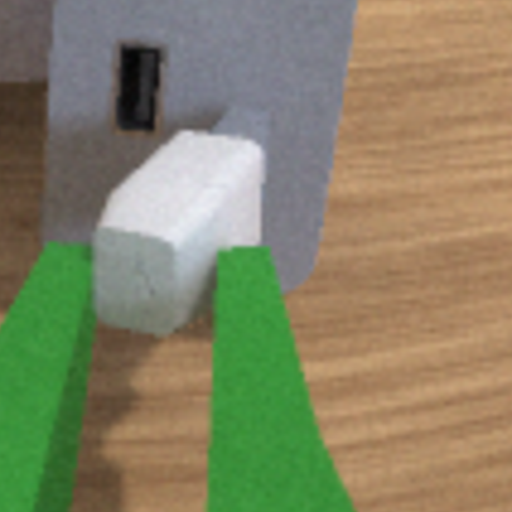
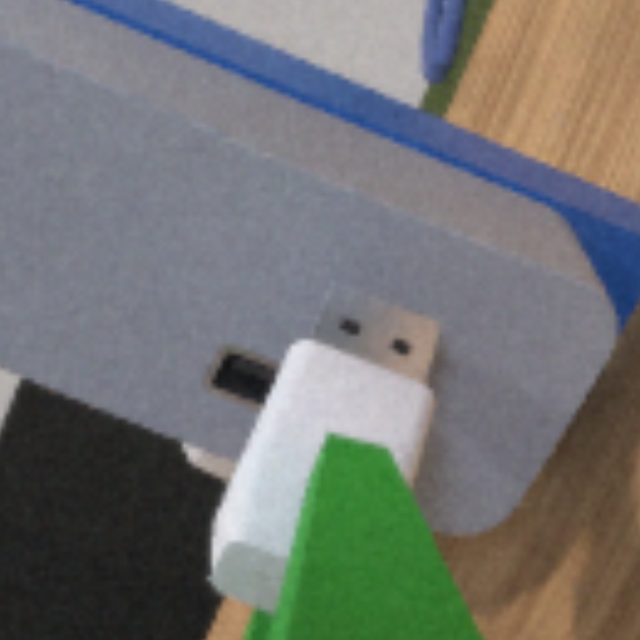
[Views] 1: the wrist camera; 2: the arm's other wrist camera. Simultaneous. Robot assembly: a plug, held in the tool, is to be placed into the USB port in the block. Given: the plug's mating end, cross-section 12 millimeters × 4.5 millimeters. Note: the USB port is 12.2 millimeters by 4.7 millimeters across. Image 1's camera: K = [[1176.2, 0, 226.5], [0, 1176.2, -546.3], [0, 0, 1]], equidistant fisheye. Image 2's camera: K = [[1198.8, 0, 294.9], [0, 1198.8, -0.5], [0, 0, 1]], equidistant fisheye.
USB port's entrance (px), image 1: (137, 89)
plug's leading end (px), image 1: (249, 153)
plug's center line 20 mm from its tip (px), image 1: (192, 219)
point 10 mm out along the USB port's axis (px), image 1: (130, 132)
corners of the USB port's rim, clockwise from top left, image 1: (121, 43), (161, 48), (154, 132), (114, 128)
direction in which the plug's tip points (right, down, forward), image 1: [0.31, 0.19, 0.93]
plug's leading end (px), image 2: (381, 315)
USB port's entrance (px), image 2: (271, 388)
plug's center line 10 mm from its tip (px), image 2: (358, 381)
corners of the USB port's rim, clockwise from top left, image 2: (227, 350), (333, 390), (314, 424), (210, 384)
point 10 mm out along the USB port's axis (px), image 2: (269, 438)
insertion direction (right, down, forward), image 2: [0.00, -0.21, 0.98]
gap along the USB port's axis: 2.7 mm
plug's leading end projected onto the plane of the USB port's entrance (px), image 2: (379, 304)
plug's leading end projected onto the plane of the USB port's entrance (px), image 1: (249, 141)
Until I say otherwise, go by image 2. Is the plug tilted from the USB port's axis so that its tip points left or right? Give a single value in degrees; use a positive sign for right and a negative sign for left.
16
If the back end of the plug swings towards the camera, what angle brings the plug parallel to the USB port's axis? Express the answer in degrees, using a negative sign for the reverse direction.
13
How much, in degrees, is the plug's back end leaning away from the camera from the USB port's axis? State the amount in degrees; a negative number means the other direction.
13
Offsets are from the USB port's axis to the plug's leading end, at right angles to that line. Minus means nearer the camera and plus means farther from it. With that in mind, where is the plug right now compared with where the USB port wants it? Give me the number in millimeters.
-9.6 mm
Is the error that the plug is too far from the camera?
No
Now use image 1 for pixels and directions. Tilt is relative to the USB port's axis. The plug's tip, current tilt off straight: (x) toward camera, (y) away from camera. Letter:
y
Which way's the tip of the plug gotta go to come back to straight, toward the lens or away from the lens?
Toward
